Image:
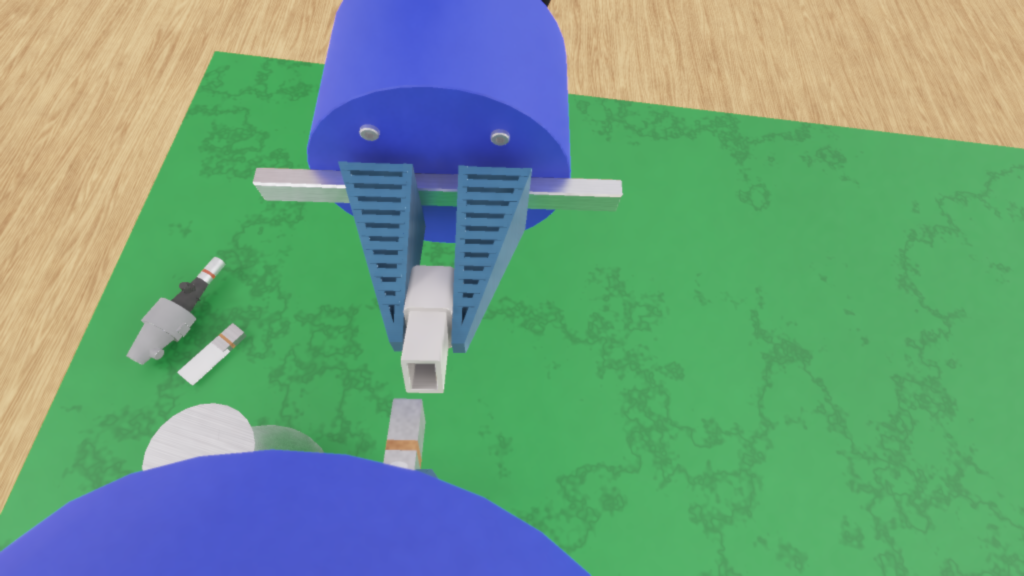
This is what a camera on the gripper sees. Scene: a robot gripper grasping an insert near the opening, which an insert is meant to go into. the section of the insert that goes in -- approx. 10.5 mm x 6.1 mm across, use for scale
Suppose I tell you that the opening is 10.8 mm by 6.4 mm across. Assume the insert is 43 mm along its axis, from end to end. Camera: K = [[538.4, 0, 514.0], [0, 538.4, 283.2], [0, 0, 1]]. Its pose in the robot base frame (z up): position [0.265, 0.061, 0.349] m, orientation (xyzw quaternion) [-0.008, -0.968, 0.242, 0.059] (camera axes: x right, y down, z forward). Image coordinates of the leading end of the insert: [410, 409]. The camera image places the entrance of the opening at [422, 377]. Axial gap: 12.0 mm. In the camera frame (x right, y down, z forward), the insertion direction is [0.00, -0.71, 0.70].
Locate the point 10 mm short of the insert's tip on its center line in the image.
[404, 453]
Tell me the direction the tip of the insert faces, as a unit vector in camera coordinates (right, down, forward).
[0.00, -0.78, 0.62]
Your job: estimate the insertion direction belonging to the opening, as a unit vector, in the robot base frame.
[-0.07, -0.96, -0.28]
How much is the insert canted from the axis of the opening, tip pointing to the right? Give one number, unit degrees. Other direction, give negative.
-1
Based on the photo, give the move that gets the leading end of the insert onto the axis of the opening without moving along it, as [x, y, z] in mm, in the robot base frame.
[-1.2, 1.5, -4.9]
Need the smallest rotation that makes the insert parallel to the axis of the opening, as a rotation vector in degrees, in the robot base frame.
[6, 0, -1]
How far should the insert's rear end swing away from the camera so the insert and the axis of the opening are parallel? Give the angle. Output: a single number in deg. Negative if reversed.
-6
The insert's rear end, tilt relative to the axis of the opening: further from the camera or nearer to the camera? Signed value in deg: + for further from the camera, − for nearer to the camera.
6
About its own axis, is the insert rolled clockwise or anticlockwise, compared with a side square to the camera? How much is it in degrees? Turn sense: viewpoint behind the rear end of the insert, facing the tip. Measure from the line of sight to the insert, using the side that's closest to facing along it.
8° anticlockwise
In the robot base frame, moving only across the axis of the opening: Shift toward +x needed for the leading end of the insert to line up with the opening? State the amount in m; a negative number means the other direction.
-0.001
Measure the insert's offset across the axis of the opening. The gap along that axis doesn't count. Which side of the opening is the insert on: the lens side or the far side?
the lens side
